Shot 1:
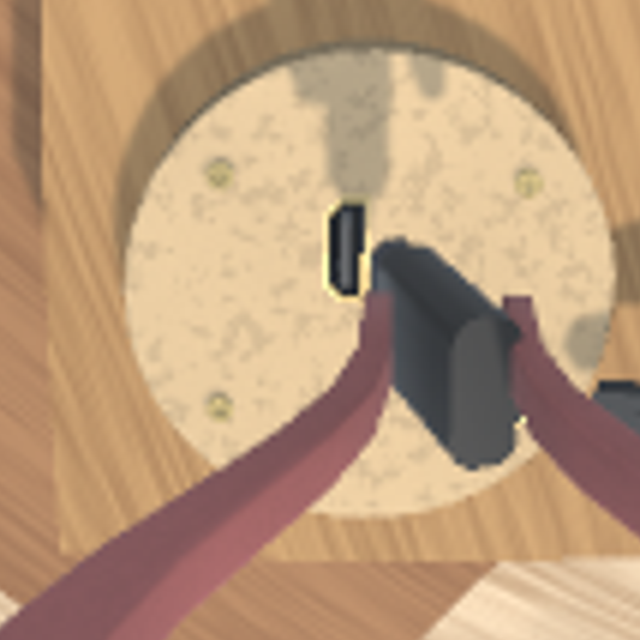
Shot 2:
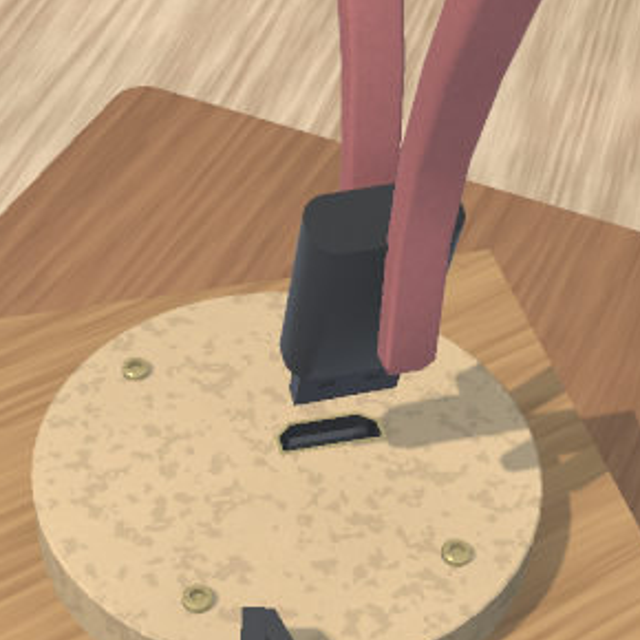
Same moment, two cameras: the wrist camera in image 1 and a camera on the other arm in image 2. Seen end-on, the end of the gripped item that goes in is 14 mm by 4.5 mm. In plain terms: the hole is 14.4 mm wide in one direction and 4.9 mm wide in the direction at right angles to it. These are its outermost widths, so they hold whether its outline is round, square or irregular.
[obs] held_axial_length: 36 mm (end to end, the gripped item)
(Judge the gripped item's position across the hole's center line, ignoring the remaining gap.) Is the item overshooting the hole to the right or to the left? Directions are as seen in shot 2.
right
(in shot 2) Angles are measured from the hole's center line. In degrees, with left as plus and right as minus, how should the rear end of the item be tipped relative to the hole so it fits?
+5°
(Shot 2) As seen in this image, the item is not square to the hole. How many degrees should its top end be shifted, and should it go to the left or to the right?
5 degrees, to the left
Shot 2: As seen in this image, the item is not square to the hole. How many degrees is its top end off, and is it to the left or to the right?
5 degrees, to the right
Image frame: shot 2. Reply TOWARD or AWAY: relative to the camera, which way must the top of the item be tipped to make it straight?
AWAY
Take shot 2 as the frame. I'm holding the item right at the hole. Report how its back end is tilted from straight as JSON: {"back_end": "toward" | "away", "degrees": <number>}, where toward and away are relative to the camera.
{"back_end": "toward", "degrees": 14}
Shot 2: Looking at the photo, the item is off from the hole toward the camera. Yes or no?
Yes
